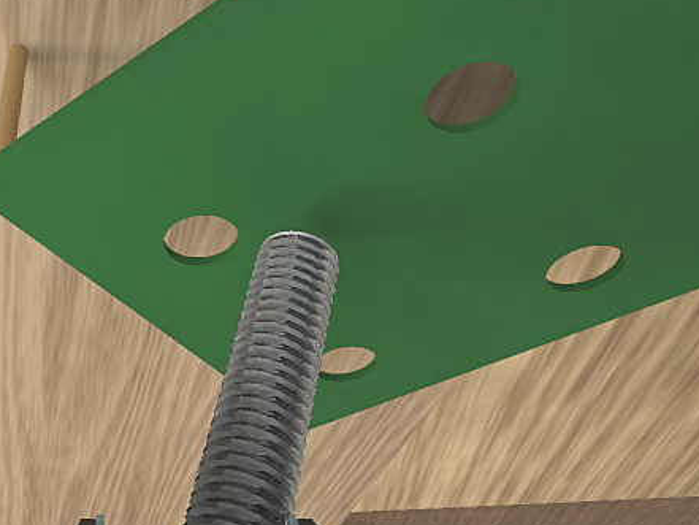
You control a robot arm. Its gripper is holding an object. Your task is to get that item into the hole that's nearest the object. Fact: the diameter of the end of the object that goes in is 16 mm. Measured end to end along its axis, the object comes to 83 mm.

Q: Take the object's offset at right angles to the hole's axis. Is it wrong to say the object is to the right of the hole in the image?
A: No

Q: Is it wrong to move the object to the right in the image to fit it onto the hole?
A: Yes

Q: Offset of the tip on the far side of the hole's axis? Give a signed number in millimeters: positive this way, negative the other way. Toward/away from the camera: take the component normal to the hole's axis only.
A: -6.2

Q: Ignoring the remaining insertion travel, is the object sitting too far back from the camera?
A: No.
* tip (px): [299, 255]
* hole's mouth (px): [201, 241]
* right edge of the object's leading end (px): [336, 258]
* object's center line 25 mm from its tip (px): [275, 358]
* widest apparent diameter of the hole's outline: 76 px
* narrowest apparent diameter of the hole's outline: 50 px
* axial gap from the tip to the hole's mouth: 12.9 mm
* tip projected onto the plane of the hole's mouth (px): [288, 208]
